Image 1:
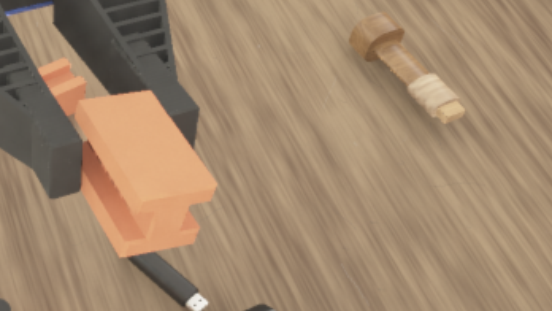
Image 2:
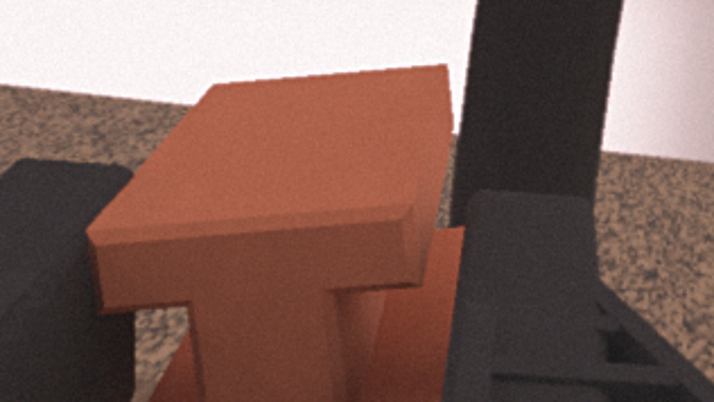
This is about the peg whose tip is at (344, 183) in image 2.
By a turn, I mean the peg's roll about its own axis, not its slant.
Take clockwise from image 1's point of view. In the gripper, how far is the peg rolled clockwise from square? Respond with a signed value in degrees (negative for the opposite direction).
9
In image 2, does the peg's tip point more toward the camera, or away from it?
Away
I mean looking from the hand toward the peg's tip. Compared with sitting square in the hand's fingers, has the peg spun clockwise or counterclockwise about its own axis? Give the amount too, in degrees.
Counterclockwise, 9 deg
